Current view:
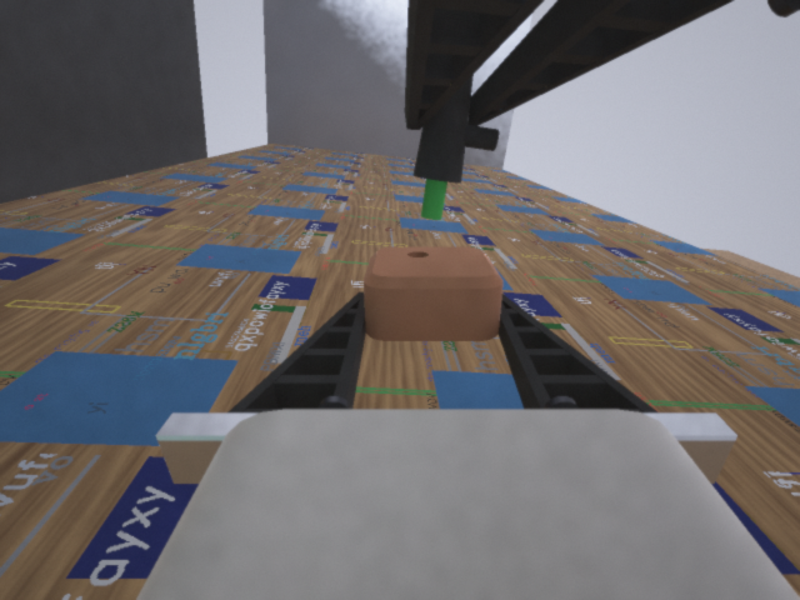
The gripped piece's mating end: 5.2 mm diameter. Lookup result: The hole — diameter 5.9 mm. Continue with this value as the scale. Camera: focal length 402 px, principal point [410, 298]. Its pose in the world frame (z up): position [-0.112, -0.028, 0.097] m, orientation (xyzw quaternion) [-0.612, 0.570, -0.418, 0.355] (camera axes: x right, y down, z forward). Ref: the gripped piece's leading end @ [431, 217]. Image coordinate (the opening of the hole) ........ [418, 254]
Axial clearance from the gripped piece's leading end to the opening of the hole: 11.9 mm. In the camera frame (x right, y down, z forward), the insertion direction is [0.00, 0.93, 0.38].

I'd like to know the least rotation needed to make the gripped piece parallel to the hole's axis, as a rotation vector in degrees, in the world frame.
[-8, -2, 0]

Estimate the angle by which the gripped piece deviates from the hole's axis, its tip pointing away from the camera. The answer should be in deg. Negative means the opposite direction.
-2.5

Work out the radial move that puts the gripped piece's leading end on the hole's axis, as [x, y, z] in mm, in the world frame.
[8.7, 2.9, -0.5]

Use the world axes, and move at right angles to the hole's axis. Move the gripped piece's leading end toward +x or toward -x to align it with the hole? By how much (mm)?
9 mm +x

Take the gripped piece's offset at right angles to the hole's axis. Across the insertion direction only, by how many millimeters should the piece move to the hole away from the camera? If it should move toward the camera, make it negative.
+9 mm

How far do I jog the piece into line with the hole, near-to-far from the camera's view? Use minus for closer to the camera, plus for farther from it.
+9 mm

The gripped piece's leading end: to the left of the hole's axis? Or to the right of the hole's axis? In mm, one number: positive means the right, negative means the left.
3

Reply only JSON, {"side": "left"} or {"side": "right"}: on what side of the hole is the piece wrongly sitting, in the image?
{"side": "right"}

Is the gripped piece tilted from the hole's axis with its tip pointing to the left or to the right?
left

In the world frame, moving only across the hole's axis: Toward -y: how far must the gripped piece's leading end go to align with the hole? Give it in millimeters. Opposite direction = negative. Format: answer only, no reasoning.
-3
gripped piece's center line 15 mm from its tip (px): [441, 154]
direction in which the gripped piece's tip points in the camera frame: [-0.14, 0.93, 0.34]
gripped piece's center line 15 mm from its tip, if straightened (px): [432, 153]
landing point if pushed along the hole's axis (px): [430, 264]
